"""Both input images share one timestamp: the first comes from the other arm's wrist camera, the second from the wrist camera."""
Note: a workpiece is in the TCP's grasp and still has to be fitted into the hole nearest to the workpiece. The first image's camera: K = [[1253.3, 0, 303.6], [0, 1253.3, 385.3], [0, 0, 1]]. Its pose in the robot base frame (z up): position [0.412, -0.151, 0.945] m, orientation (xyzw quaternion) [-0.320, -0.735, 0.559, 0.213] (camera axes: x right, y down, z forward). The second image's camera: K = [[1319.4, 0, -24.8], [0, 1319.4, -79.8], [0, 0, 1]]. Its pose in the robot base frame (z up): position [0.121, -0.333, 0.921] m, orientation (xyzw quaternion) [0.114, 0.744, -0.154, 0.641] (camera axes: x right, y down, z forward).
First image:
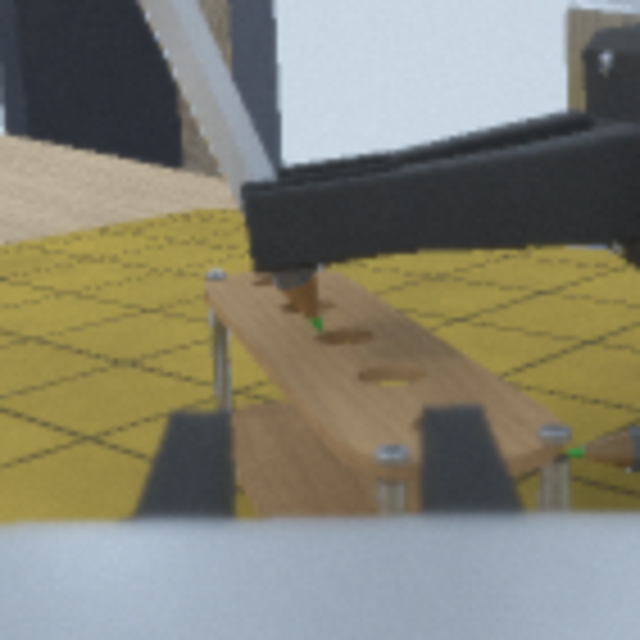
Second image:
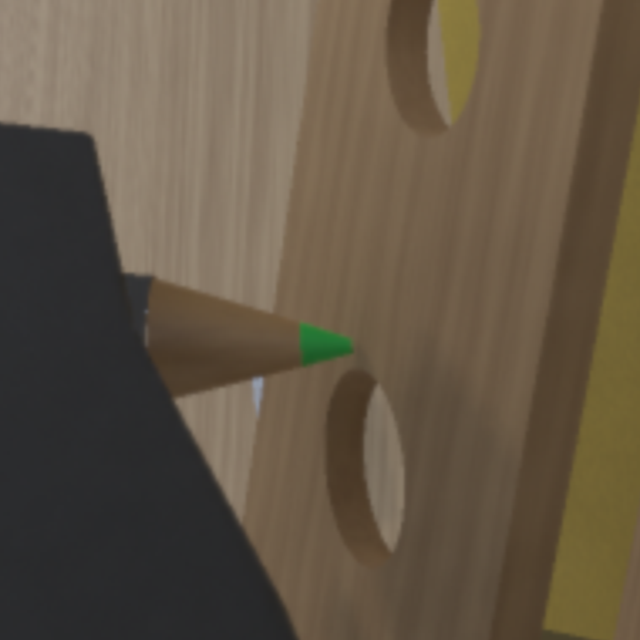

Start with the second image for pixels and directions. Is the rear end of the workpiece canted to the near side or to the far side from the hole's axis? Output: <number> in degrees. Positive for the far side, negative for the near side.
26
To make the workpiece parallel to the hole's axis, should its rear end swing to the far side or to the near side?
near side
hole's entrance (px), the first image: [344, 337]
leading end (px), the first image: [320, 329]
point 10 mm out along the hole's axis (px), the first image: [343, 292]
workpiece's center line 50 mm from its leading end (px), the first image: [229, 134]
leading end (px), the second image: [352, 346]
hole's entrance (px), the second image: [361, 465]
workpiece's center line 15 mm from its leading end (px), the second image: [153, 339]
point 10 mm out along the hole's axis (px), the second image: [229, 461]
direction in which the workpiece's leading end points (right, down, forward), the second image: [0.95, -0.06, -0.30]
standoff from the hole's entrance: 0.4 mm
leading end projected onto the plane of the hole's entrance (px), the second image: [357, 346]
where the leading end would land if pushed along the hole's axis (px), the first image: [320, 331]
